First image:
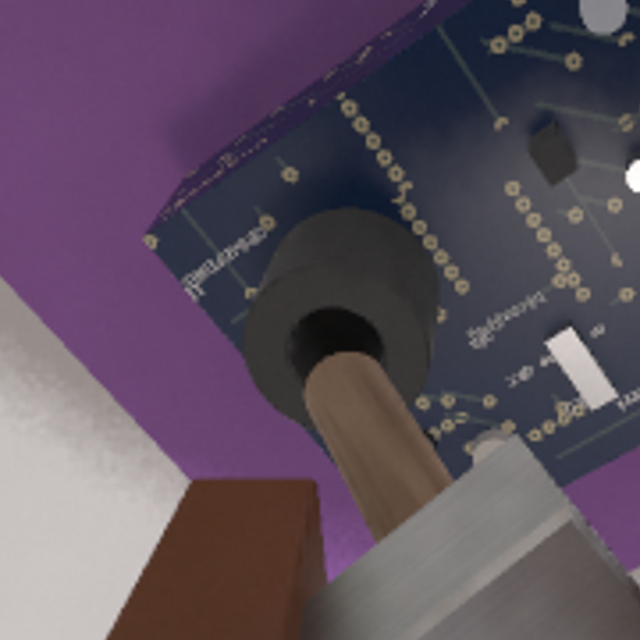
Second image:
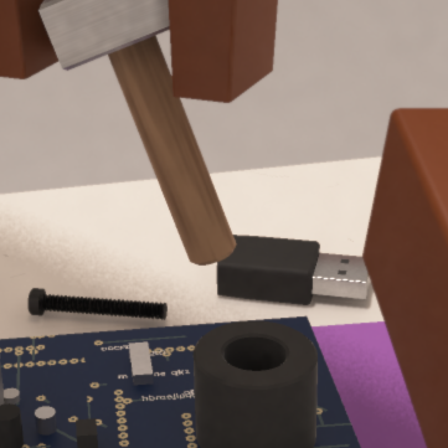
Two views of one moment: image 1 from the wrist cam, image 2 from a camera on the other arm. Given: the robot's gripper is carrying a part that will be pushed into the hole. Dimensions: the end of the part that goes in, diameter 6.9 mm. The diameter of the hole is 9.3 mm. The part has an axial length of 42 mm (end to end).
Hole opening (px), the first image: [336, 353]
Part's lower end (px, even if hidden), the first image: [343, 386]
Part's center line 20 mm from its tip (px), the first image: [414, 510]
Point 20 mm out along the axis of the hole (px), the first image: [305, 458]
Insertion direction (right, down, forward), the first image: [0.03, -0.58, 0.82]
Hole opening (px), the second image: [254, 351]
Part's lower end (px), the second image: [214, 256]
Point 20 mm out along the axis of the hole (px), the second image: [254, 232]
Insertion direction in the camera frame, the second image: [0.08, 0.90, 0.42]
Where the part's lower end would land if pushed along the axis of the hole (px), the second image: [217, 365]
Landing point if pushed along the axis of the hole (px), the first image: [367, 298]
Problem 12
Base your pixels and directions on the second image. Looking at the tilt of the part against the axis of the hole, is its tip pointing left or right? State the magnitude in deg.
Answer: Right, 19°
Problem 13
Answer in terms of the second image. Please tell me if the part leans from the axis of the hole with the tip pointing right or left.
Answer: Right
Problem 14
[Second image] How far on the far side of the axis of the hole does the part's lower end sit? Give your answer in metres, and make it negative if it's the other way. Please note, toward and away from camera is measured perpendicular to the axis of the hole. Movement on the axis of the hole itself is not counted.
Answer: -0.004
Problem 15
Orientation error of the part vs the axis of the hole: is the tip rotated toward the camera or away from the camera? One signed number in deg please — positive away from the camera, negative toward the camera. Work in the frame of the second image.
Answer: -10
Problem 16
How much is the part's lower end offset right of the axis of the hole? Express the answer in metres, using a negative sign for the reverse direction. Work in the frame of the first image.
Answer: +0.001
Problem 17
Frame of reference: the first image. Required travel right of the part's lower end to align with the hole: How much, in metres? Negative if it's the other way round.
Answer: -0.001
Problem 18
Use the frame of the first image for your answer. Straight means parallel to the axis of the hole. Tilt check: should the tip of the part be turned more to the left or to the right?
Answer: right
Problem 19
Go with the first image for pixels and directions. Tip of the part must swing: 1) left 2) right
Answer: 2
